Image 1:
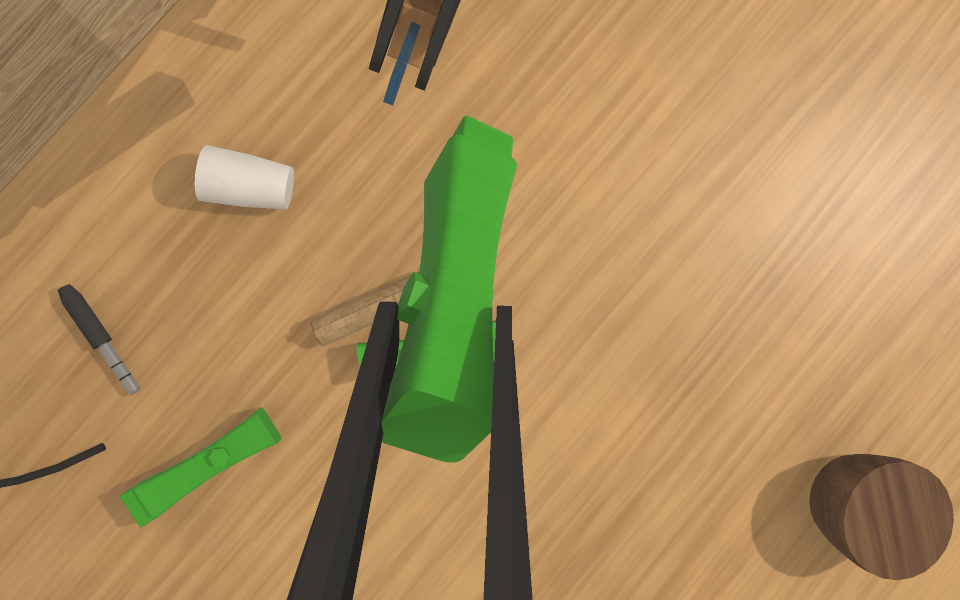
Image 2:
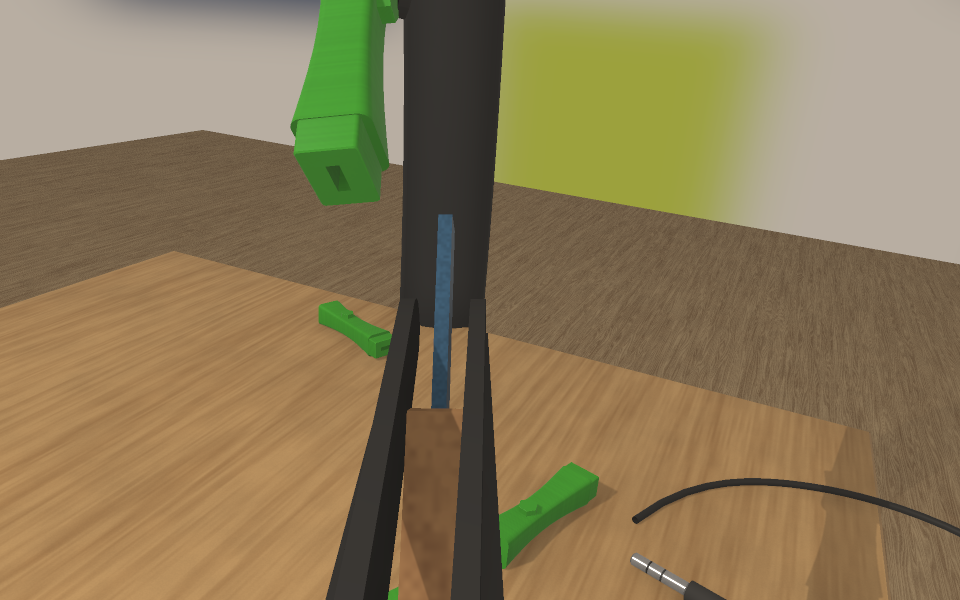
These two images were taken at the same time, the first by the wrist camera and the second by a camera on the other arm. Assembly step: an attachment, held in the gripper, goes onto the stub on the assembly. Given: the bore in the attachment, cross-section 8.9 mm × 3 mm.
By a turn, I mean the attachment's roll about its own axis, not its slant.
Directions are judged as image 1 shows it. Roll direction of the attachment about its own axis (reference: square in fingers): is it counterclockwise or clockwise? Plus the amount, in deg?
26° clockwise
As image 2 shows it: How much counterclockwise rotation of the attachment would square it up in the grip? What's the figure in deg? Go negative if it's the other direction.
-26
